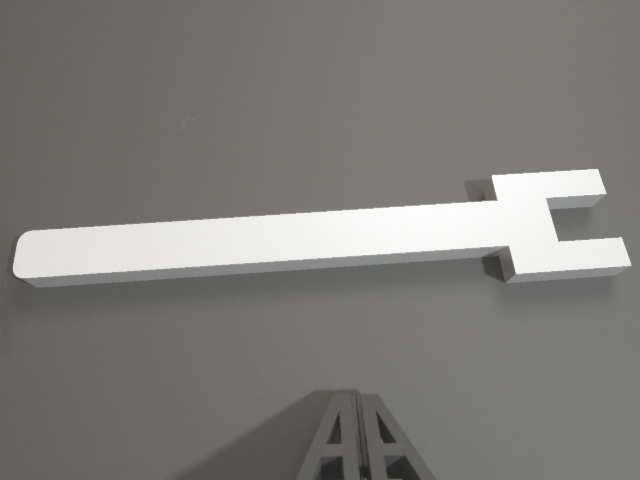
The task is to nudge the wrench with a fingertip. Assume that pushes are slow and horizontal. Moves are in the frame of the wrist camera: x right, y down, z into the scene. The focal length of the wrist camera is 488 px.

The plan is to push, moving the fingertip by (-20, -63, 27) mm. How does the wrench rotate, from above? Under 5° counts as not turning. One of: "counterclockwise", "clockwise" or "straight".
clockwise
